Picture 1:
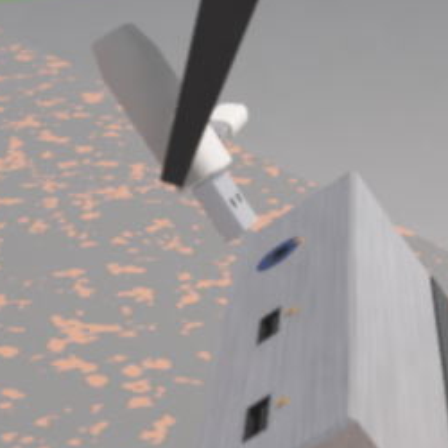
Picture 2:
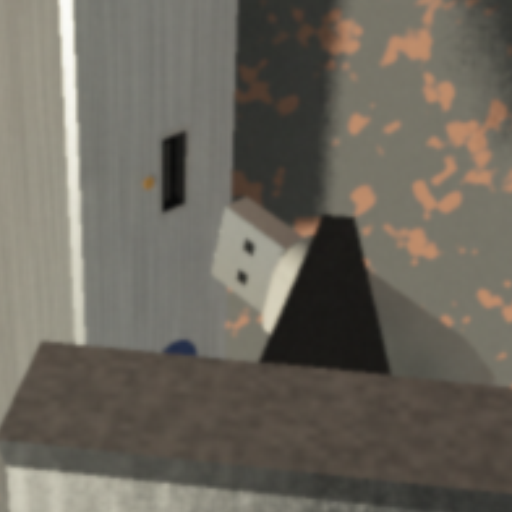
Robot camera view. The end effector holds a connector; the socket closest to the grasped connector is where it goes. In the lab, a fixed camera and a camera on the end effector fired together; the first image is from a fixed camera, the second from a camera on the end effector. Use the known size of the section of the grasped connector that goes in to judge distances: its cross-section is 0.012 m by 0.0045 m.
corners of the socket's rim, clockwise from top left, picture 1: [260, 319], [281, 305], [278, 332], [255, 346]
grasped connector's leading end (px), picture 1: [243, 232]
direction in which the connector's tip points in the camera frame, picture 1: [0.54, 0.83, 0.13]
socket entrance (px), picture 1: [268, 325]
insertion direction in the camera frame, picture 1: [0.55, 0.77, 0.31]
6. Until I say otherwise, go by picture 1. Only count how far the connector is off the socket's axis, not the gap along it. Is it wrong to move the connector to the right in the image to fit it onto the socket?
Yes
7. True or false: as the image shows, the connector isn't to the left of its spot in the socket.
True
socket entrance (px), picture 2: [174, 172]
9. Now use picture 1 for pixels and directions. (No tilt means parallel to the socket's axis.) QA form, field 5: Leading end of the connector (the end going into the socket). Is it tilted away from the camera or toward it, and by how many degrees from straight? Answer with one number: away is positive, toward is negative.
-10°
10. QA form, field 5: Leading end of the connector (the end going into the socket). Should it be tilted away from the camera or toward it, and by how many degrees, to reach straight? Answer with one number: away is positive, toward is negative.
10°
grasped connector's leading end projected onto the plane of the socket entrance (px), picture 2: [140, 191]
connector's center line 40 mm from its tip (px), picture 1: [121, 48]
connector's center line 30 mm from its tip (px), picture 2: [392, 357]
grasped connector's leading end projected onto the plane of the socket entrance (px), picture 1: [298, 305]
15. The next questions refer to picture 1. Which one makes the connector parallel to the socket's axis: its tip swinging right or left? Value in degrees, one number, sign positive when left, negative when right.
-3
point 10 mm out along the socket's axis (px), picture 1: [238, 285]
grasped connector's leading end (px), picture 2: [228, 235]
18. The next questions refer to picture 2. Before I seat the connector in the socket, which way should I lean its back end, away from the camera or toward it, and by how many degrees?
Toward the camera, by 6 degrees.
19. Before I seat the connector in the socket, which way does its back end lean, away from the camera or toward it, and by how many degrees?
Away from the camera, by 6 degrees.
